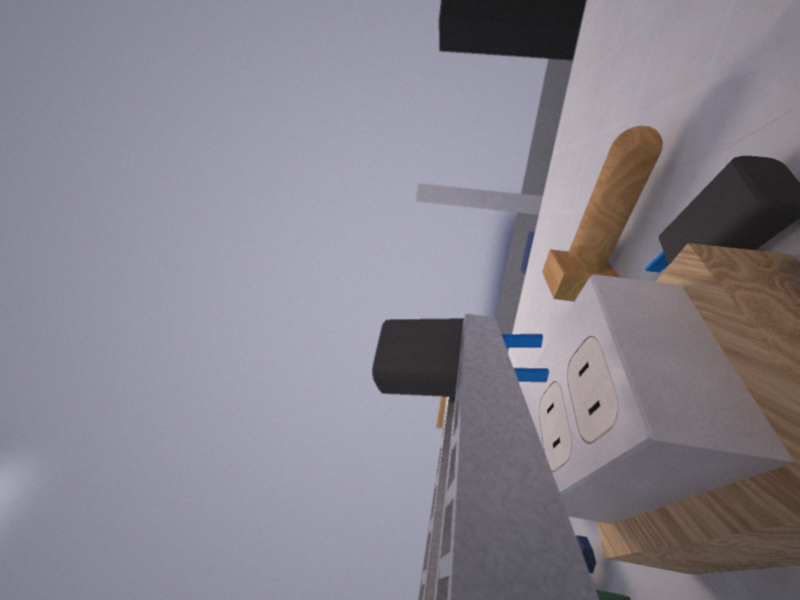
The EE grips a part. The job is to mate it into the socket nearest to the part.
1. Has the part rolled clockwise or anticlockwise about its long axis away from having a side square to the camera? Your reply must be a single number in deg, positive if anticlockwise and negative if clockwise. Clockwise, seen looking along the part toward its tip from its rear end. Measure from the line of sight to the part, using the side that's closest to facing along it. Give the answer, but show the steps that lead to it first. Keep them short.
Across its tip, its midline runs from [542, 339] to [548, 377]
Square to the camera, that would run from [543, 335] to [546, 380]
So it's rolled about 32° anticlockwise
Final answer: 32
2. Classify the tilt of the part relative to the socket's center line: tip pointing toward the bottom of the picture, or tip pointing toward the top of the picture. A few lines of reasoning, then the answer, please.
Tip at [545, 357]
50 mm back along its center line: [394, 355]
If it were straight, that would be at [390, 335]
The difference has a component of 19.2 px toward the bottom of the picture
At about 2.93 px/mm, that's 19.2 / 2.93 = 6.6 mm
Its rear end leans asin(6.6 / 50) = 8° that way, so its tip points toward the top of the picture
Final answer: up
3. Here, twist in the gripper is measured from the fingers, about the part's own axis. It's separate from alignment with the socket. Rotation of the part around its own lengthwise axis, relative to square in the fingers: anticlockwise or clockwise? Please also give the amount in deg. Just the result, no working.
clockwise, 2°
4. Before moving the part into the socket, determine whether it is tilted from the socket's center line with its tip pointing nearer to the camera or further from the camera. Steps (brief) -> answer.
If it were straight, the part would be seen about 70° from end-on
It's seen about 81° from end-on
Its rear end leans 81 - 70 = 11° further from the camera, so its tip points nearer to the camera
Final answer: nearer
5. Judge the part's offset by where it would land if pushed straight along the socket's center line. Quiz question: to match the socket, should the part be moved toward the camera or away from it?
Toward it
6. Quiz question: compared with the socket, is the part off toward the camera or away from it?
Away from it
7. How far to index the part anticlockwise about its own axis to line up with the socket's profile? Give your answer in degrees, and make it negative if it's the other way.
3
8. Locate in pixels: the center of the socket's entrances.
[588, 387]
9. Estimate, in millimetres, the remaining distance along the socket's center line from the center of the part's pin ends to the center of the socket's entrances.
11.5 mm
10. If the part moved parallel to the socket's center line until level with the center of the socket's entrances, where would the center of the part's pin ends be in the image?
[582, 363]
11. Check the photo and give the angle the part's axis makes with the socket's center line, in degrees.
14°
